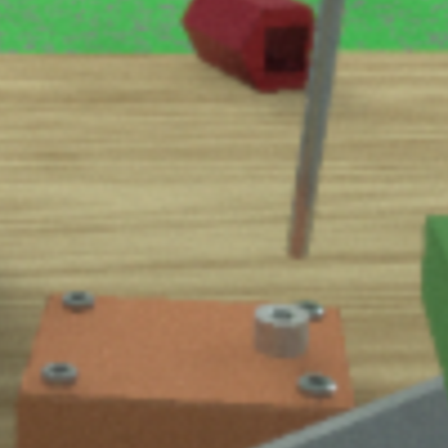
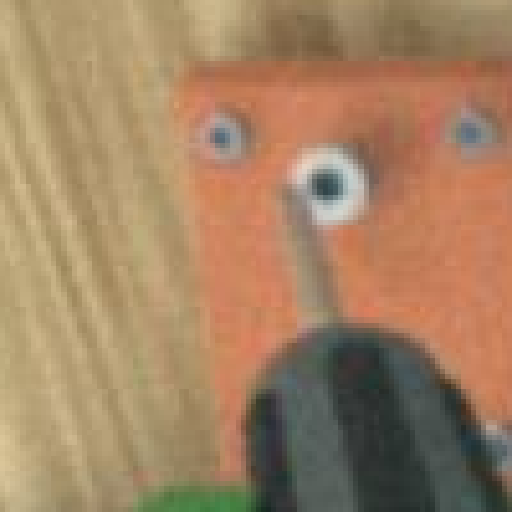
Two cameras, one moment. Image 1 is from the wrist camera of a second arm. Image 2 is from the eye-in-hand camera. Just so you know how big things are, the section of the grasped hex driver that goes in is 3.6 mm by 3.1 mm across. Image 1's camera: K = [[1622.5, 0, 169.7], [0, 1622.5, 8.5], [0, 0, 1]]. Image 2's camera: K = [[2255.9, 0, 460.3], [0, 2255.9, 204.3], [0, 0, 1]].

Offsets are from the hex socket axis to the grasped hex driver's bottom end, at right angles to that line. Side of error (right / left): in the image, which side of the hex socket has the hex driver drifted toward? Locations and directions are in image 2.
Left

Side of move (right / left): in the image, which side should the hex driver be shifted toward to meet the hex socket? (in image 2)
Right

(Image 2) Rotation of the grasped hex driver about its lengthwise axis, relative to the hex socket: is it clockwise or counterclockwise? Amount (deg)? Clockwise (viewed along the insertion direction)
Hard to tell from this view: probably between 42° clockwise and 4° clockwise. A closer look or another angle would help.

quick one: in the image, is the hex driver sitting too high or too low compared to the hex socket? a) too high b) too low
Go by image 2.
a

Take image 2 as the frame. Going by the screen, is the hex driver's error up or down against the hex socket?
The error is up on the screen.

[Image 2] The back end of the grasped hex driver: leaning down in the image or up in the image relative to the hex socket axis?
up

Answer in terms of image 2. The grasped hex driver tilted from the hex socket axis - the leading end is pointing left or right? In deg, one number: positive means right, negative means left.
-21

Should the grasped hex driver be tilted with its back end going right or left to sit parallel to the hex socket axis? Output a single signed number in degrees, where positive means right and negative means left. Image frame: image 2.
-21
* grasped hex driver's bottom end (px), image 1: (296, 253)
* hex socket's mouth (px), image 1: (281, 314)
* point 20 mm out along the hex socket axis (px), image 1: (287, 186)
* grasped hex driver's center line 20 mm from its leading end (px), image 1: (311, 147)
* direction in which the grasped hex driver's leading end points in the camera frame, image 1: [-0.07, 0.84, 0.54]
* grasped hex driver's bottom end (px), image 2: (291, 197)
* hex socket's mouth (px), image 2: (327, 186)
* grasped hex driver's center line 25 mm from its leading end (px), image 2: (308, 263)
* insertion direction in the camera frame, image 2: [0.22, -0.31, 0.92]
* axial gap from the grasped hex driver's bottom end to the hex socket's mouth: 9.4 mm
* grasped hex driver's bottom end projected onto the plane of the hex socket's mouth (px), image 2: (317, 170)
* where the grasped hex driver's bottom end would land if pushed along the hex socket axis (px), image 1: (293, 312)
